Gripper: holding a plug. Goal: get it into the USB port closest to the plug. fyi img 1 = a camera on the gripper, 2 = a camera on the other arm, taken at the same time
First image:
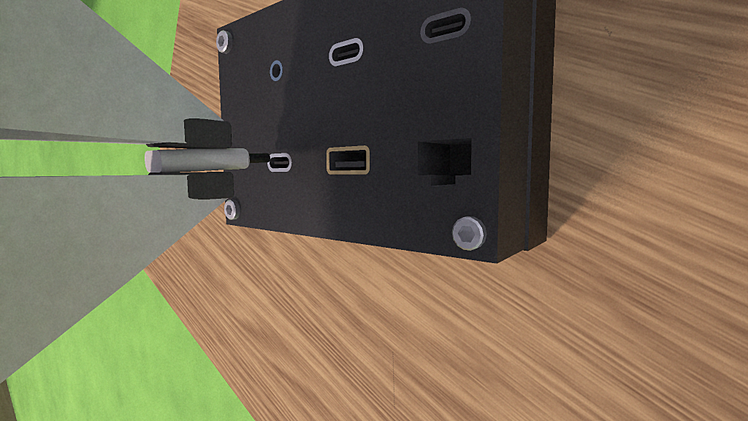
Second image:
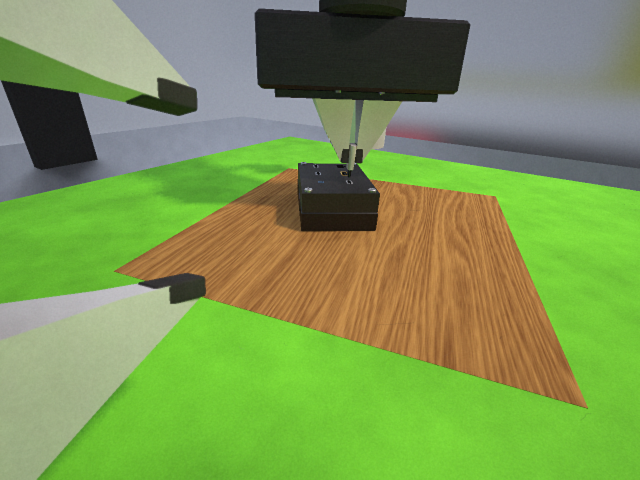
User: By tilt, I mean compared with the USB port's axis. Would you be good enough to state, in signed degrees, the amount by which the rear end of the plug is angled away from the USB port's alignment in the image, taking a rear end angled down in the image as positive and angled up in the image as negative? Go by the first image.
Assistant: +3°

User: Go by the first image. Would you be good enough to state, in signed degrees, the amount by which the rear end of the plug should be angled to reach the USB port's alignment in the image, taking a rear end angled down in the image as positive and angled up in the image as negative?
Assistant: -3°

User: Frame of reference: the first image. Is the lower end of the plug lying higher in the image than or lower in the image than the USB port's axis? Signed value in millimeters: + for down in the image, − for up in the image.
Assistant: -1.2

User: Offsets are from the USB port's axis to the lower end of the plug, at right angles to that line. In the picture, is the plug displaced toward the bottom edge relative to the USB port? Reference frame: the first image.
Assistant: No

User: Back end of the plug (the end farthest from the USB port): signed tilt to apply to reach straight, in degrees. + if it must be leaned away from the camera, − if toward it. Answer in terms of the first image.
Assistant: -4°

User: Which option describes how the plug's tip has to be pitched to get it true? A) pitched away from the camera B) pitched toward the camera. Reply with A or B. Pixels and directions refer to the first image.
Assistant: A
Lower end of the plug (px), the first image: (262, 158)
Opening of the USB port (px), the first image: (279, 162)
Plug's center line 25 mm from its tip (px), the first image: (167, 161)
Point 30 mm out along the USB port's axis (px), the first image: (173, 161)
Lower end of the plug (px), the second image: (348, 176)
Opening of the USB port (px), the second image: (349, 182)
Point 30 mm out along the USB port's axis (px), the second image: (352, 148)
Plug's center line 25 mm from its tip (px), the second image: (352, 148)
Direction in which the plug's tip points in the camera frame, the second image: [-0.09, 0.85, 0.51]
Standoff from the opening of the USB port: 5.8 mm
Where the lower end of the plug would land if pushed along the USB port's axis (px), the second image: (348, 182)
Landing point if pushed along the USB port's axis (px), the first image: (279, 158)

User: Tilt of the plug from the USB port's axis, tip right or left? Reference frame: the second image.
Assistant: Left
